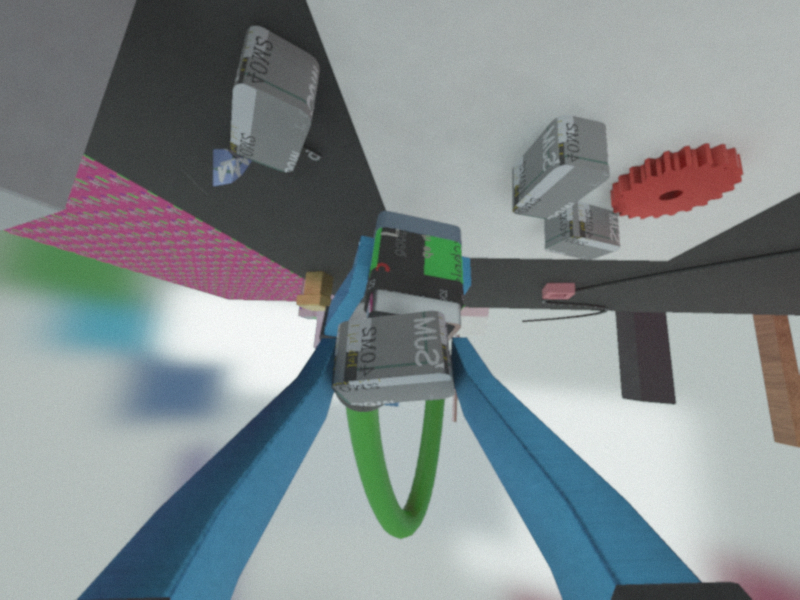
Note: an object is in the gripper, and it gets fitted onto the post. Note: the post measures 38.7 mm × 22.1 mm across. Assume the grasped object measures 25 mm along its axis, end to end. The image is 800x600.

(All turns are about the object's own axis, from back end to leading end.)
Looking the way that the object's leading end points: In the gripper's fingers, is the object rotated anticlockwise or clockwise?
Anticlockwise
